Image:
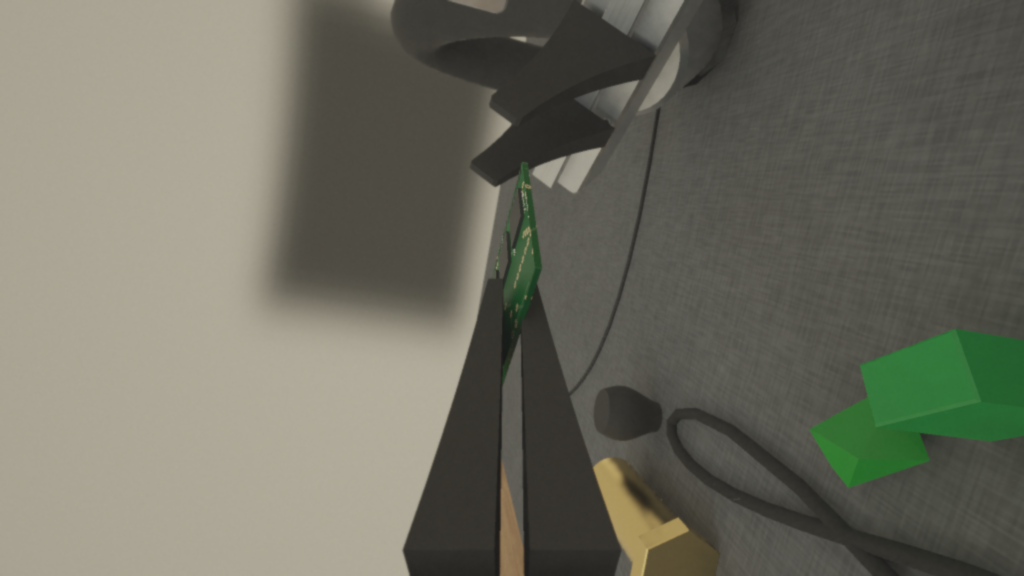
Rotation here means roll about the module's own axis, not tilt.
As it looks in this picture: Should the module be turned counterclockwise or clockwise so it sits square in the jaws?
counterclockwise
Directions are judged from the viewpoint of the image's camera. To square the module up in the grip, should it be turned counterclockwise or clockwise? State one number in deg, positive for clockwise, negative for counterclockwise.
-13
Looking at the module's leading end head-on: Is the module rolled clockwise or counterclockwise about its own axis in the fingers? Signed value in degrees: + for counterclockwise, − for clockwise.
+13
